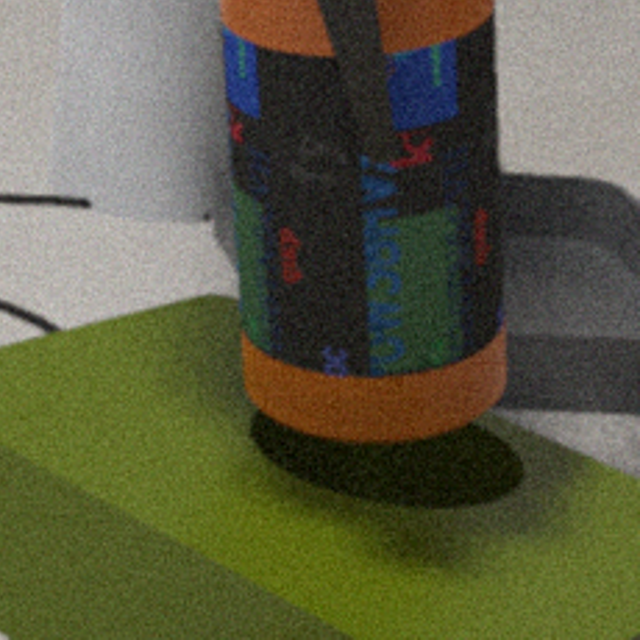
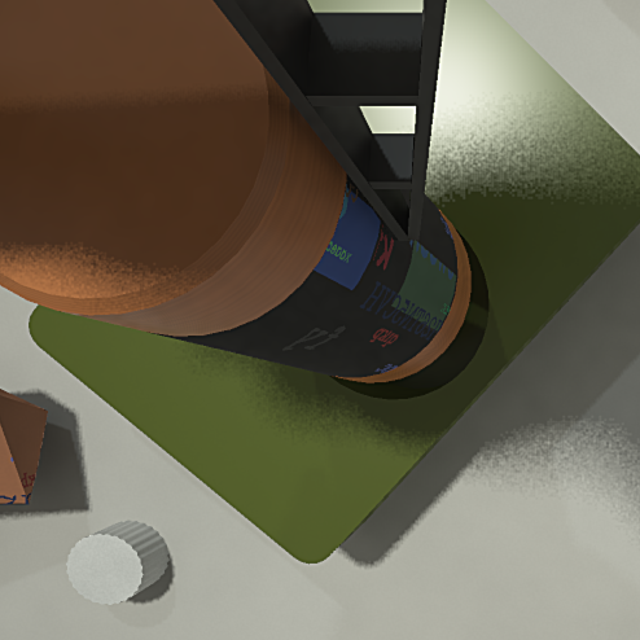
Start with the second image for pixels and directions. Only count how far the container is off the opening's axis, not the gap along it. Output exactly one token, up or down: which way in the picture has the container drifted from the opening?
up

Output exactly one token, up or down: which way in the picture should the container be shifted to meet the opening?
down

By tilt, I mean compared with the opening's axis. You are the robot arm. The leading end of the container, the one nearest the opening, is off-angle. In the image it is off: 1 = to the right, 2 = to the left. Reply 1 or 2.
1

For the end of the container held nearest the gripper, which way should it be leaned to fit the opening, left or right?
right

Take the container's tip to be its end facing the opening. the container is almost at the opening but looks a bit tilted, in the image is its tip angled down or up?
its tip is angled down.
